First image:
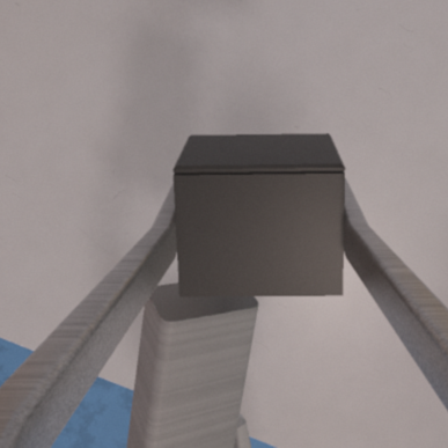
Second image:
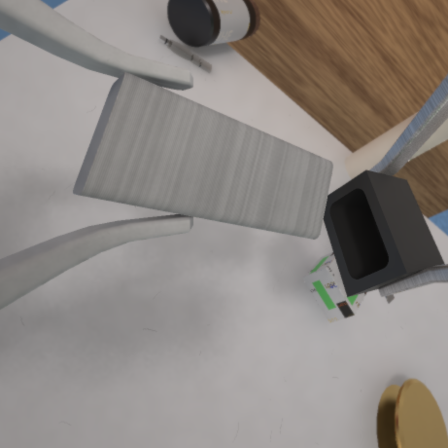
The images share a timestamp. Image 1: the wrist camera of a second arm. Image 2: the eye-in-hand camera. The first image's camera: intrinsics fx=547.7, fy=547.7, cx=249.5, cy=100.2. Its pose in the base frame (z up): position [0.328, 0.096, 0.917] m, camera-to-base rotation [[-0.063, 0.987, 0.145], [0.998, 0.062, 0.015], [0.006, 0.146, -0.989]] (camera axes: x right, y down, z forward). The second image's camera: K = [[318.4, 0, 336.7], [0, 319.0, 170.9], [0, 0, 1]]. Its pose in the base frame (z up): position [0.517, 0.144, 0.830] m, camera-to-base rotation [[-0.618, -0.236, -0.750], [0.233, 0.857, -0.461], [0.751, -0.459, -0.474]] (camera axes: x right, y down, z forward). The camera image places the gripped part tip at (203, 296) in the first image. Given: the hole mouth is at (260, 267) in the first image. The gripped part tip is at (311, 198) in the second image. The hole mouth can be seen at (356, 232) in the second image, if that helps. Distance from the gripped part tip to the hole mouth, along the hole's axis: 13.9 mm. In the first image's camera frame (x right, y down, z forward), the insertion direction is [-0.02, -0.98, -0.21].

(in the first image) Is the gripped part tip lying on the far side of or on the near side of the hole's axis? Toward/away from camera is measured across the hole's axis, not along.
far side

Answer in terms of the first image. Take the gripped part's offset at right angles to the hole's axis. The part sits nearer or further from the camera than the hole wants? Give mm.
Further, 8.2 mm.
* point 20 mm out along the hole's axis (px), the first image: (261, 325)
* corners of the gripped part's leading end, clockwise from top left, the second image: (305, 162), (335, 160), (319, 240), (289, 234)
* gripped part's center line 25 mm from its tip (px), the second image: (263, 183)

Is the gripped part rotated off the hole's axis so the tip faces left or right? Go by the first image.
right
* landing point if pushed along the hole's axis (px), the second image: (332, 200)
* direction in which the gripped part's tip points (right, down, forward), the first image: [0.15, -0.97, -0.21]
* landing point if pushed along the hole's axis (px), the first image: (201, 257)

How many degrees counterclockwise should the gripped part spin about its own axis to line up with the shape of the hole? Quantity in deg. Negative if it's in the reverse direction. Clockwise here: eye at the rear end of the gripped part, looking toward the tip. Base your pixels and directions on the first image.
29.6

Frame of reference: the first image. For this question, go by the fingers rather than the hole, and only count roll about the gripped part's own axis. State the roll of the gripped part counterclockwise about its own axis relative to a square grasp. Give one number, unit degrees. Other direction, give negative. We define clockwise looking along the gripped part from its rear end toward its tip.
1.3
